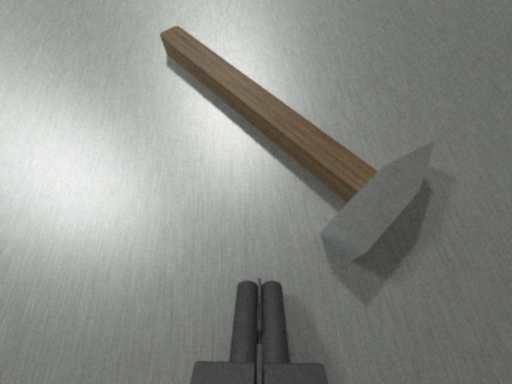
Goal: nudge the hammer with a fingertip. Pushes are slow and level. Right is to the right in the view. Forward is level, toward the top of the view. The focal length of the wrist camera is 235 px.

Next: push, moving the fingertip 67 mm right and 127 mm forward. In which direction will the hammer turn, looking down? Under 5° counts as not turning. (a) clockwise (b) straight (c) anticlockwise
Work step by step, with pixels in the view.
The push goes from (259, 284) to (347, 104).
In the view, it goes mostly up.
The center of mass is at (355, 184).
The push's line passes left of the center of mass.
Pushing up, left of the center of mass, turns it clockwise.
Answer: a
